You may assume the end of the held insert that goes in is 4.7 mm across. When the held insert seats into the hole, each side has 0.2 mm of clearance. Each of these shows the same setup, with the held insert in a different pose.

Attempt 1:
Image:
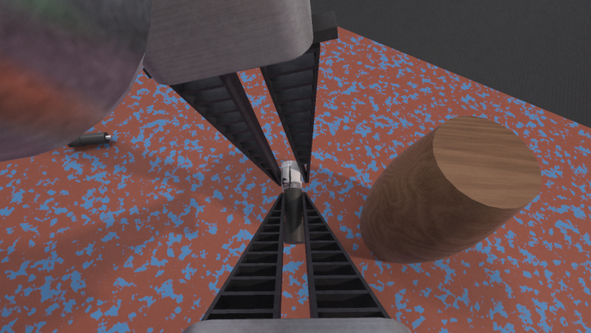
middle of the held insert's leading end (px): (293, 184)
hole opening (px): (293, 183)
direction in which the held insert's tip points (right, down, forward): [-0.01, -0.92, 0.39]

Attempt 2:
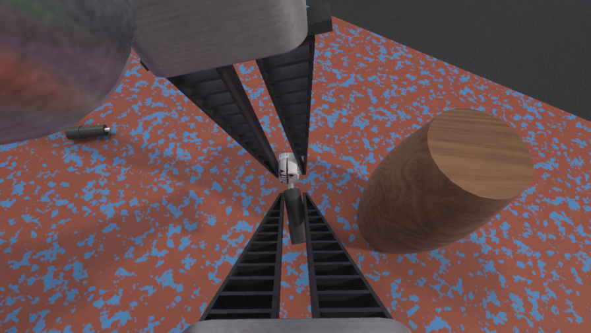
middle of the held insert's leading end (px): (290, 184)
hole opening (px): (290, 175)
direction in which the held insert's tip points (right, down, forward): [-0.19, -0.92, 0.34]

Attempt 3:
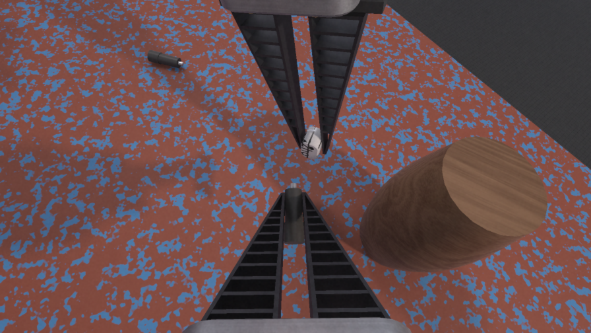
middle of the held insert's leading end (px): (293, 183)
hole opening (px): (311, 148)
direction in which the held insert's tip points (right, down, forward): [-0.01, -0.92, 0.38]

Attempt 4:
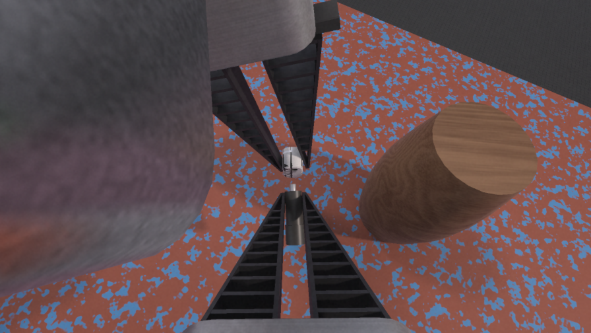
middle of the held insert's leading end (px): (292, 184)
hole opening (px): (294, 169)
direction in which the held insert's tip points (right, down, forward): [-0.05, -0.99, 0.10]
